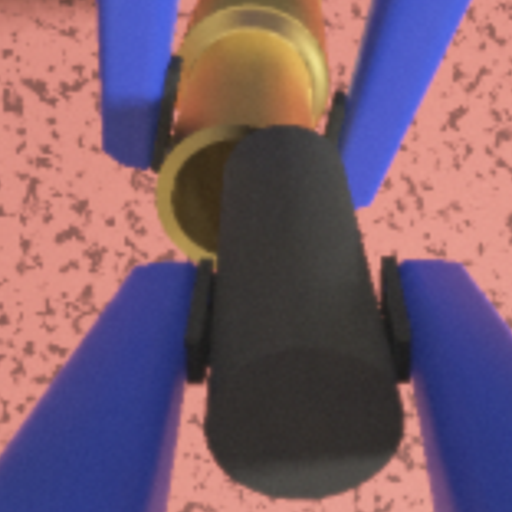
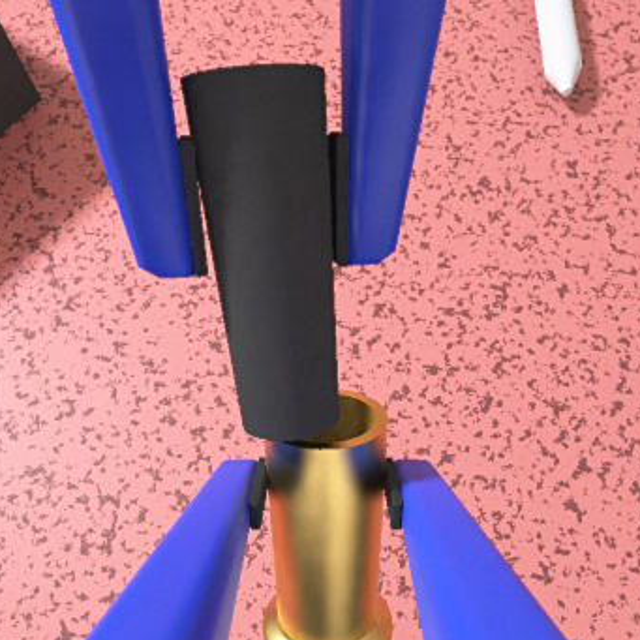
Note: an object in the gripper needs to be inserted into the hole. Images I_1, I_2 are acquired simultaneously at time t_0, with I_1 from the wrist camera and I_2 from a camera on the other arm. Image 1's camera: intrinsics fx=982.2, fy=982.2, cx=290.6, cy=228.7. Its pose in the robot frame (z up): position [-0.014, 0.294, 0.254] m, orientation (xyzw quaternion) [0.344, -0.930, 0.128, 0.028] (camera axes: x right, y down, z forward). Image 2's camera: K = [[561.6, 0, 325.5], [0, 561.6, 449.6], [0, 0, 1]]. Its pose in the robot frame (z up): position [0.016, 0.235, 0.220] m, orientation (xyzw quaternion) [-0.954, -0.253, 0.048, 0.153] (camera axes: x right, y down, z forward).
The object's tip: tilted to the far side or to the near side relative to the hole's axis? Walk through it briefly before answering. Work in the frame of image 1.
If it were straight, the object would be seen about 23° from end-on
It's seen about 28° from end-on
Its tail end leans 28 - 23 = 5° to the far side, so its tip points to the near side
Answer: Near side

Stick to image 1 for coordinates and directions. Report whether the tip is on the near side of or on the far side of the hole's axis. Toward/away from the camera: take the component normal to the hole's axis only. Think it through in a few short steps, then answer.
Image 1: tip at (284, 179), hole at (236, 200)
Image 2: tip at (291, 419), hole at (325, 416)
Let g be the gap along the axis, d the offset away from image 1's camera, and s the offset to the right in image 1
s ≈ 5.8 mm
In image 1 it looks -3.3 mm out along the axis: 0.41 g + 0.91 d - 0.05 s = -3.3
In image 2 it looks -0.4 mm out along the axis: 0.87 g + 0.48 d - 0.06 s = -0.4
Solving: g = 2.3 mm, d = -4.4 mm
Answer: Near side

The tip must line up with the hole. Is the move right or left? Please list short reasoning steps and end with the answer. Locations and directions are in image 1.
Tip at (284, 179), hole at (236, 200)
Gap along the axis ≈ 2.4 mm
Pushed straight in, it lands at (284, 172)
Its miss has a component of 46.5 px right
Scale that way ≈ 8.04 px/mm
Offset = 46.5 / 8.04 = 5.8 mm
Answer: Left
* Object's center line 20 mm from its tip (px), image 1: (292, 270)
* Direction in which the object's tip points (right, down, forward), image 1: [-0.04, -0.51, 0.86]
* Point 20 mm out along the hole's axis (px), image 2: (324, 293)
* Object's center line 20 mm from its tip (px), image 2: (276, 285)
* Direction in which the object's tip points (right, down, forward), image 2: [0.07, 0.88, 0.47]
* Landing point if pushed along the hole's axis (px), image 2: (291, 432)
